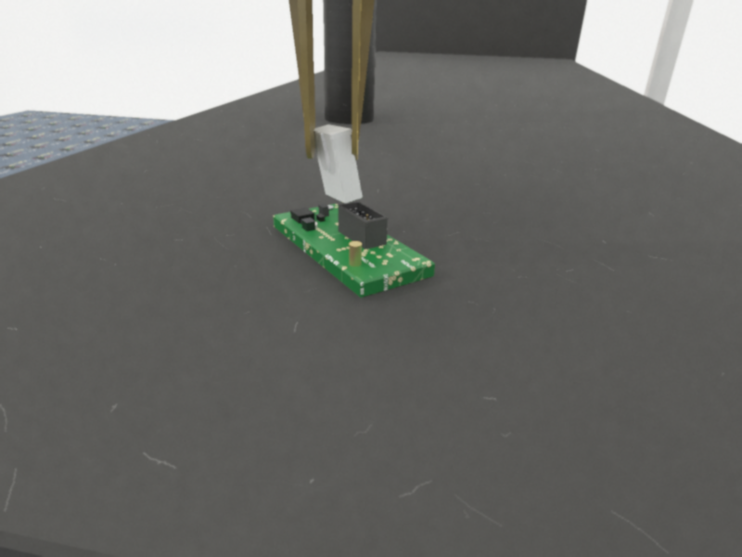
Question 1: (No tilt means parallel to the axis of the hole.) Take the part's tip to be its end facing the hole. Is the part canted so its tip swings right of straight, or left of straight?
Right

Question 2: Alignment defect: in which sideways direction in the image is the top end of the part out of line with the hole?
Left

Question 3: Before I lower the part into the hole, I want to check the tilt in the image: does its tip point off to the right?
Yes

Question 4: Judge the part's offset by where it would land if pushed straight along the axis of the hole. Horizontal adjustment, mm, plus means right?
8.2 mm

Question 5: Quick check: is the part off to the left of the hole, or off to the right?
It's off to the left.

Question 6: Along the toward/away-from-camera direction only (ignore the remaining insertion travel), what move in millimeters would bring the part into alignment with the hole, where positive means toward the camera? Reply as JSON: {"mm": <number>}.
{"mm": 5.2}

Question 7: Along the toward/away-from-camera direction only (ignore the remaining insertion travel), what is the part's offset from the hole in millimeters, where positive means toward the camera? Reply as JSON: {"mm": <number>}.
{"mm": -5.2}

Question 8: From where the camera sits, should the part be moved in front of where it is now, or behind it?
in front
